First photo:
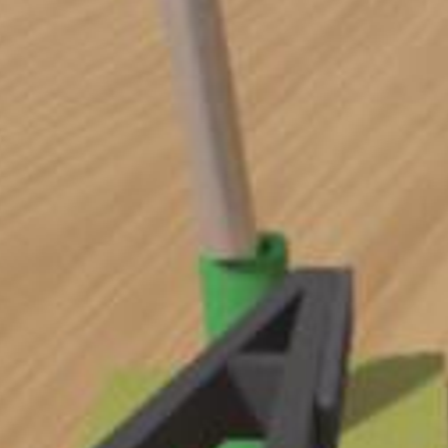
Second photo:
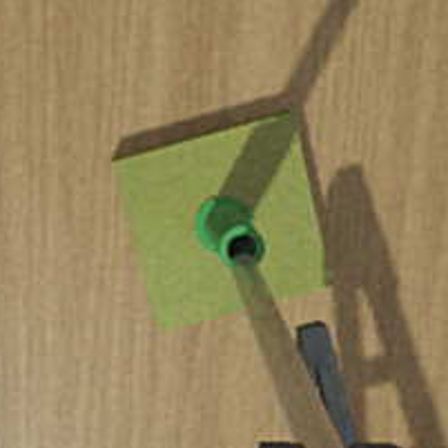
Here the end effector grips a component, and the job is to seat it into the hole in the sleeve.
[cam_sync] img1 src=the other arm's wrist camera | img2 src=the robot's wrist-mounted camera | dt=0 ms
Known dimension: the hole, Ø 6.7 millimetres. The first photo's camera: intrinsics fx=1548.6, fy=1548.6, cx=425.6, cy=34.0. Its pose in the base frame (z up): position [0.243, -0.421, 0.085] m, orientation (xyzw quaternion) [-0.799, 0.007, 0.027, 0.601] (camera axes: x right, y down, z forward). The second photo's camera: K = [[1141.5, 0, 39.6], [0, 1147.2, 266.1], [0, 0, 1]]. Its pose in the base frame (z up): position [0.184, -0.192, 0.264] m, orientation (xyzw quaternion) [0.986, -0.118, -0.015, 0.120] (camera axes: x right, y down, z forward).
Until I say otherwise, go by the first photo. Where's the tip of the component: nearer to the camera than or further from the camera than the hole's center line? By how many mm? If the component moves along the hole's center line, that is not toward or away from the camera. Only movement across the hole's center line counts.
nearer, 3.6 mm
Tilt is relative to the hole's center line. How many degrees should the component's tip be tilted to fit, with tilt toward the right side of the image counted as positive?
-3.7°
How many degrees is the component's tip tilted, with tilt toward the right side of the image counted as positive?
3.7°
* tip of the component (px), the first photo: (230,246)
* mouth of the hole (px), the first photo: (243,247)
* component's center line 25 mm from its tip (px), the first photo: (195,33)
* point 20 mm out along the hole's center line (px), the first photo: (227,80)
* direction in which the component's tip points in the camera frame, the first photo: [0.12, 0.95, 0.28]
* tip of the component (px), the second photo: (243,267)
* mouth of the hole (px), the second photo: (242,249)
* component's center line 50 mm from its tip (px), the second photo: (274,341)
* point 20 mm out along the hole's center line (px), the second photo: (258,270)
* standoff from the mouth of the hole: 1.7 mm
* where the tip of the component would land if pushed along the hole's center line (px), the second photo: (242,265)
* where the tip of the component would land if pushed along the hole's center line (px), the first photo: (232,261)
